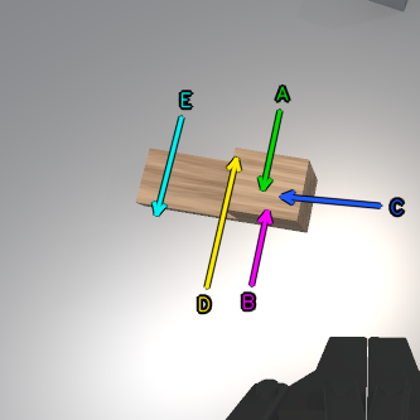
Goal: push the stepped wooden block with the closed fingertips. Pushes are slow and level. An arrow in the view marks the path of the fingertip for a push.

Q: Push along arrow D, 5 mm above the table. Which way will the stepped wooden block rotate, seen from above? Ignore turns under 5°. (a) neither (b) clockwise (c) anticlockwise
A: b

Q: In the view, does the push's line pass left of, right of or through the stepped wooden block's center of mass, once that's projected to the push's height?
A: Left of it

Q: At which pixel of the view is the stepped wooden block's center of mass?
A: (251, 190)

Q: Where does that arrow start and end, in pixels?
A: From (207, 286) to (236, 159)
